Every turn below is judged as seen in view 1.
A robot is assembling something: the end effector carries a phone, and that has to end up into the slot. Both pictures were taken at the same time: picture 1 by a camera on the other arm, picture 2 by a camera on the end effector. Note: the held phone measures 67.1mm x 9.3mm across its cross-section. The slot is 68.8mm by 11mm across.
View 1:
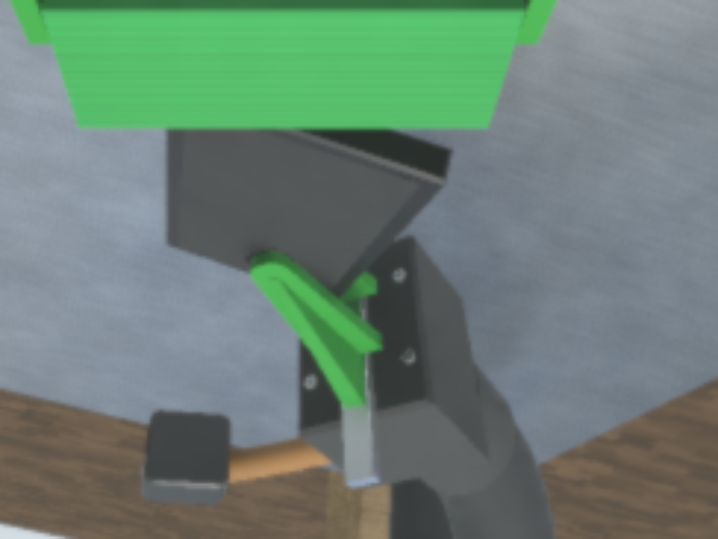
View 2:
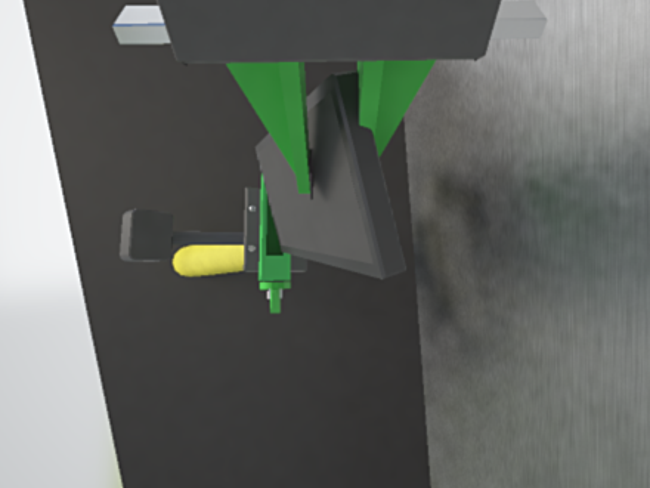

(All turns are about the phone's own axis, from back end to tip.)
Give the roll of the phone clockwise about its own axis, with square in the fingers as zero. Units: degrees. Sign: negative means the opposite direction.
14
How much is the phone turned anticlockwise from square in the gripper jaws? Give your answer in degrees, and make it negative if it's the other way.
-14
